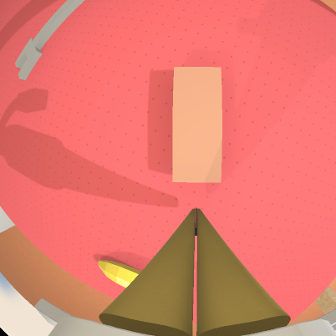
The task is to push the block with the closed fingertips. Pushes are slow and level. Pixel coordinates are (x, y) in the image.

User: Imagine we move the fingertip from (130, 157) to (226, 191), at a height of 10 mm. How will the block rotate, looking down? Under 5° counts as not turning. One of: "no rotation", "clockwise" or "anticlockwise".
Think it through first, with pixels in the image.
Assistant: In the image, it goes mostly right.
The center of mass is at (197, 124).
The push's line passes below the center of mass.
Pushing right, below the center of mass, turns it counterclockwise.
Answer: anticlockwise
